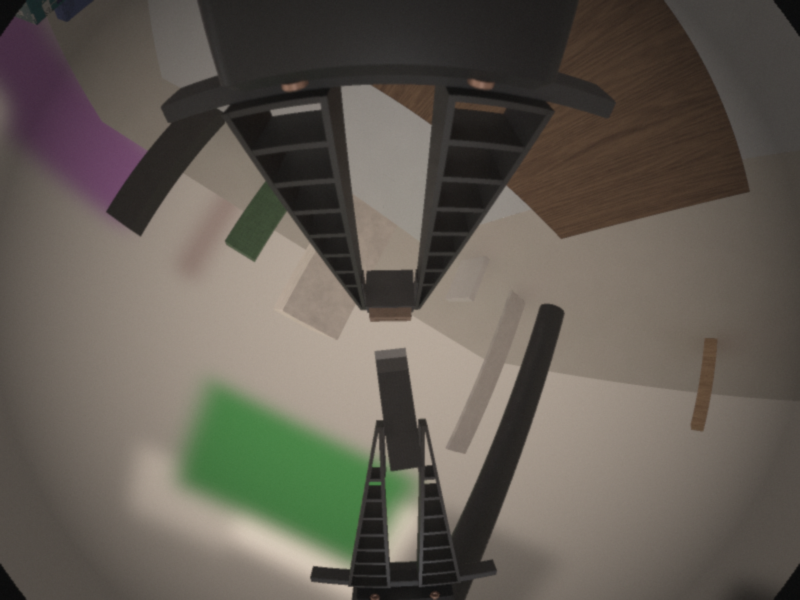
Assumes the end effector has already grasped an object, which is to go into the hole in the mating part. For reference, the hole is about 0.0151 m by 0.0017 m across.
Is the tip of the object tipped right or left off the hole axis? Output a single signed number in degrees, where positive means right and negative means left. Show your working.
Tip at (390, 349)
50 mm back along its center line: (406, 462)
If it were straight, that would be at (392, 462)
The difference has a component of 13.2 px right
At about 2.37 px/mm, that's 13.2 / 2.37 = 5.6 mm
Its tail end leans asin(5.6 / 50) = 6° that way, so its tip points left
Answer: -6
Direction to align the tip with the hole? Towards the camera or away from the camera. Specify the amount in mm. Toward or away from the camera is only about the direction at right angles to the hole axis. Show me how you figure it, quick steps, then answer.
Tip at (390, 349), hole at (390, 319)
Gap along the axis ≈ 15.1 mm
Pushed straight in, it lands at (389, 316)
Its miss has a component of 3.4 px towards the camera
Scale that way ≈ 0.59 px/mm
Offset = 3.4 / 0.59 = 5.8 mm
Answer: Away, 5.8 mm
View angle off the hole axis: 75°
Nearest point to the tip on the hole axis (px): (391, 351)
